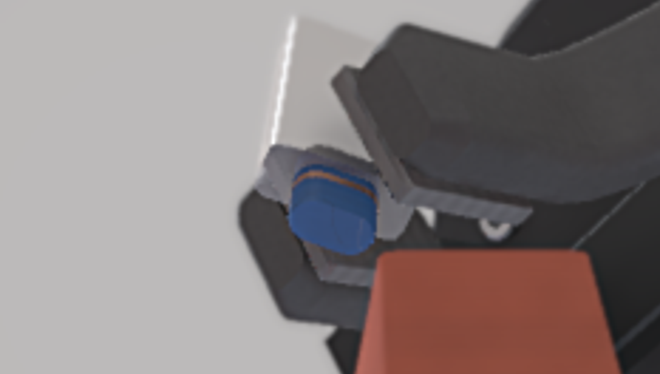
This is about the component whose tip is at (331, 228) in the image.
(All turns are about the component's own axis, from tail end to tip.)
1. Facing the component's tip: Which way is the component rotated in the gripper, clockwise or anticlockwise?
anticlockwise
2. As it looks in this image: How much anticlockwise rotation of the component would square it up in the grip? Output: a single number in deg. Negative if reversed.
-16
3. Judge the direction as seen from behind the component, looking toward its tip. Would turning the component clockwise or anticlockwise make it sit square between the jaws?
anticlockwise
